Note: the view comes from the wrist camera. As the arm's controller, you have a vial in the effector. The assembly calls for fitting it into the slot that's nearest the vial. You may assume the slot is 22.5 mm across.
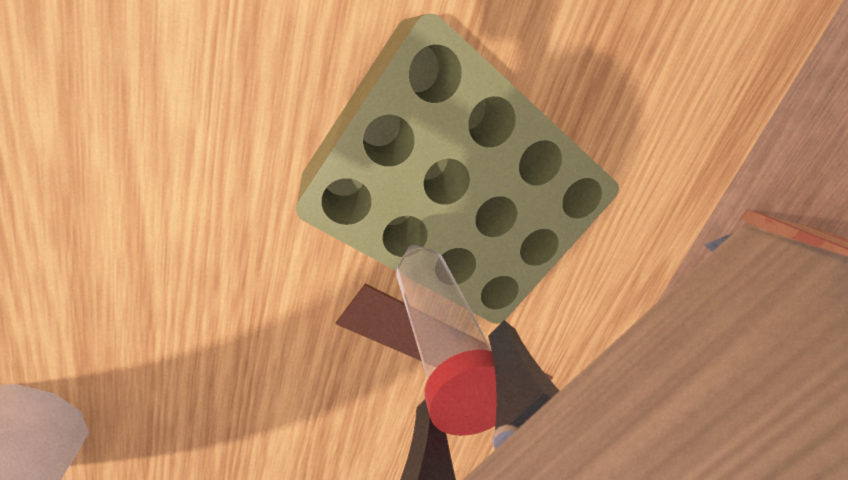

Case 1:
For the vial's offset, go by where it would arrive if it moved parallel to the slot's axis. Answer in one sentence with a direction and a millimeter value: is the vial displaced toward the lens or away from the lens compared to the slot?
It is displaced 0.9 mm away from the lens.

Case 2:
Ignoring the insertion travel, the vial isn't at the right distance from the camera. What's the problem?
It's too far from the camera.

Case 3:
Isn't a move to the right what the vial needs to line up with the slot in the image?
No

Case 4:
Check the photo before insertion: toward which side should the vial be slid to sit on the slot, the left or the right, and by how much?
The left, 1.0 mm

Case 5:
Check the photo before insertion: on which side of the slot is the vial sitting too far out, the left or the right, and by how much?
The right, 1.0 mm
